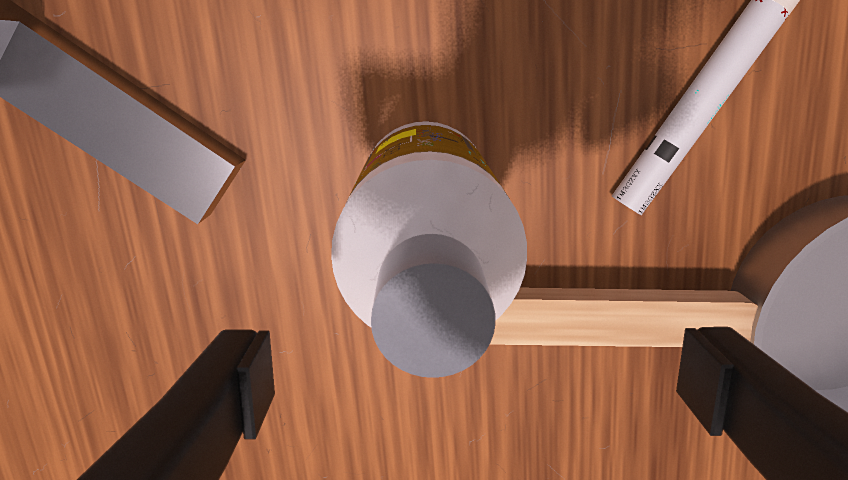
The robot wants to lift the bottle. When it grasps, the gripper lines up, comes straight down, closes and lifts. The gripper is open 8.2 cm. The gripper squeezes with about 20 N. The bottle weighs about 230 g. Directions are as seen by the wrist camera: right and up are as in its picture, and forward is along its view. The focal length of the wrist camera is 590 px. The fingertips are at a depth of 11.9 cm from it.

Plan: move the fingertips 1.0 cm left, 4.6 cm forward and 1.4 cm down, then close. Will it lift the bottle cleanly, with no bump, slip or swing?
No.
